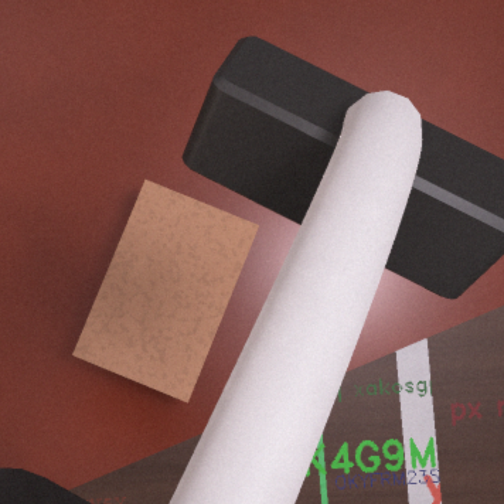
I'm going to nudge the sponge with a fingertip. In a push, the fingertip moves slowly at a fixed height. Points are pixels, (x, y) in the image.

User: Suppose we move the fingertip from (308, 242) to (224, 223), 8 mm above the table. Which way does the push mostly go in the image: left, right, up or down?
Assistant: left

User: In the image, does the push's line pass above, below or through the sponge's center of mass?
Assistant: Above it

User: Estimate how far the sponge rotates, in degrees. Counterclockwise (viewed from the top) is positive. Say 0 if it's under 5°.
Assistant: 21
